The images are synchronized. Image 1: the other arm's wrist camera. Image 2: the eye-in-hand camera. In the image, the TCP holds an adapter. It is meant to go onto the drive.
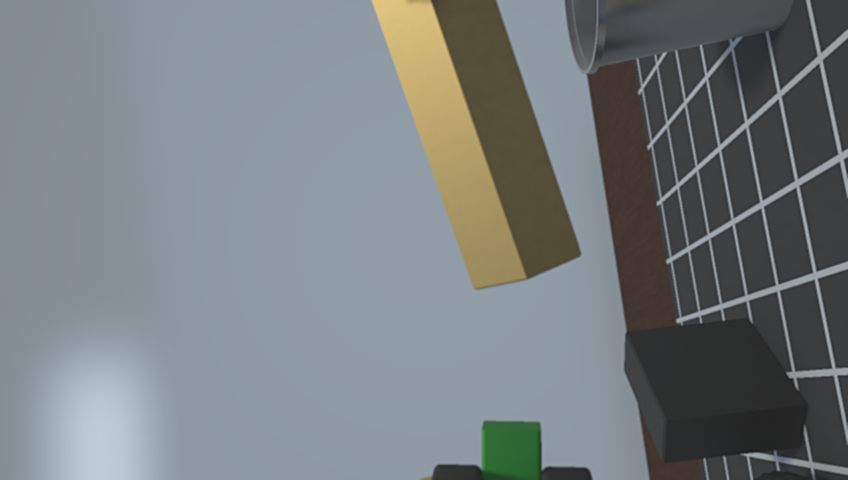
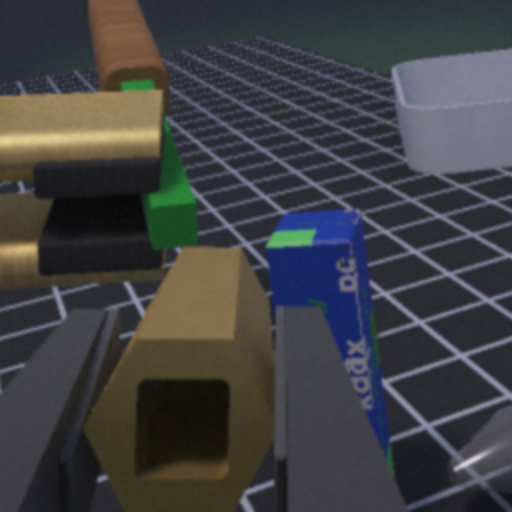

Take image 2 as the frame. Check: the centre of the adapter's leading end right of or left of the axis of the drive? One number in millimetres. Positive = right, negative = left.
1.7
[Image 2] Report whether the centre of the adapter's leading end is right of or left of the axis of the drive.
Right
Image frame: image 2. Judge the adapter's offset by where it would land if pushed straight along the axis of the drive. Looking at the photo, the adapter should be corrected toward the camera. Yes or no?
Yes
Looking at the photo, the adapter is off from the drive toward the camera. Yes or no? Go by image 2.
No
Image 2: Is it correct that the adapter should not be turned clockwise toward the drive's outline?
Yes
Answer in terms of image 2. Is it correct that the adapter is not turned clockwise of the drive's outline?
No
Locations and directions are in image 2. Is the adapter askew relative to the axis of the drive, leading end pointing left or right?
Right
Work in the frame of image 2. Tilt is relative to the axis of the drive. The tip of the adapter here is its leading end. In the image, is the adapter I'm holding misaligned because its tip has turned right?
Yes
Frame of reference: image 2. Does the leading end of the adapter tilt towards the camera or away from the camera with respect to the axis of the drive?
Away
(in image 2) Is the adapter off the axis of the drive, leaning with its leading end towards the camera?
No
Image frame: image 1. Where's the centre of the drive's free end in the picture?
(511, 425)
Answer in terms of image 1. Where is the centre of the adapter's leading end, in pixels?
(528, 268)
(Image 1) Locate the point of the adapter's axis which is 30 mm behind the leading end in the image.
(439, 11)
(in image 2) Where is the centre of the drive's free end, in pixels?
(174, 226)
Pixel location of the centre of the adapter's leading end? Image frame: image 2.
(210, 299)
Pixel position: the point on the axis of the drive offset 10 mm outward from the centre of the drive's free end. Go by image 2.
(184, 259)
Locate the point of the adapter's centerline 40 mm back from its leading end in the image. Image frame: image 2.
(189, 395)
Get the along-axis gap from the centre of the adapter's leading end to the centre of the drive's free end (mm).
17.2 mm
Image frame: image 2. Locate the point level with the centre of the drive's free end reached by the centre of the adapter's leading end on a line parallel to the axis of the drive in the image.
(191, 237)
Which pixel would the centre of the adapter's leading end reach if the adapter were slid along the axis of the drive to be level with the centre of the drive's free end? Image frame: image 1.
(529, 422)
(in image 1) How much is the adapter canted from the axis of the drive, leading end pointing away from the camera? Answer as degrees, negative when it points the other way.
12
